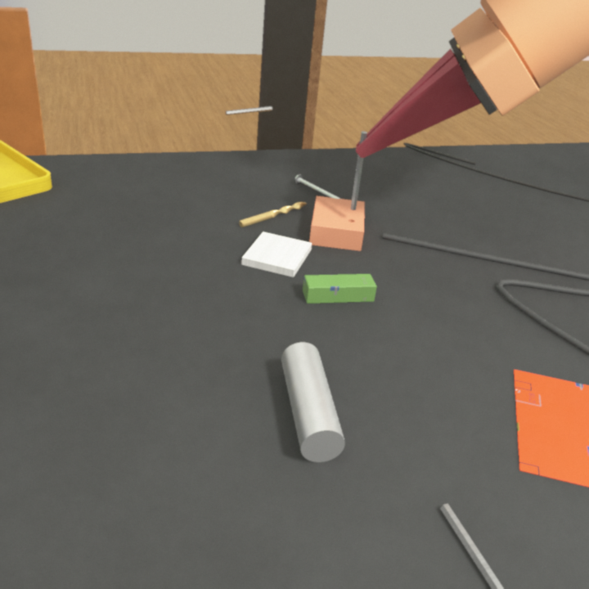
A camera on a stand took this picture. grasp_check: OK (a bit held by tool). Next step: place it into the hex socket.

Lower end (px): (353, 209)
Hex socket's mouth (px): (351, 220)

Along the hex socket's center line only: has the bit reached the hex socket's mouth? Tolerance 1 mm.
No
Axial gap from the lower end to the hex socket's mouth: 10 mm
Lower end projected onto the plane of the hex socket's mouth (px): (351, 220)
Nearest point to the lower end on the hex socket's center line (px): (353, 209)

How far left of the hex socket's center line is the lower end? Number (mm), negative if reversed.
0

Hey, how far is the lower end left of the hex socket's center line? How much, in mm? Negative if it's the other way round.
0

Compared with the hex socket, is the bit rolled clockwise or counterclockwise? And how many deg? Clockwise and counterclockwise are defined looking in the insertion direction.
Unclear from this view: somewhere between 20° clockwise and 54° counterclockwise. A closer look or another angle would help.

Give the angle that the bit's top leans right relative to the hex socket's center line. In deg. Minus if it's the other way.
0

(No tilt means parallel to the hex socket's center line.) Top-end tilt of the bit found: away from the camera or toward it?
The top end is tilted 3° away from the camera.
